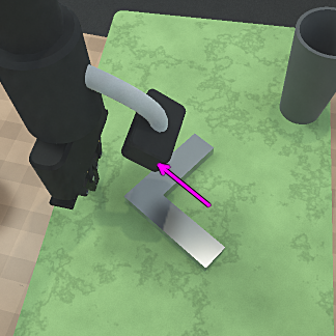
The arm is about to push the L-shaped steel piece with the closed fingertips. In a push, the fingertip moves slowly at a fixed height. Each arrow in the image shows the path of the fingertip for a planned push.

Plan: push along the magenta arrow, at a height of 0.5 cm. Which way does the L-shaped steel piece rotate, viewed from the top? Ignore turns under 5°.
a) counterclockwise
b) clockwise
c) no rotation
a
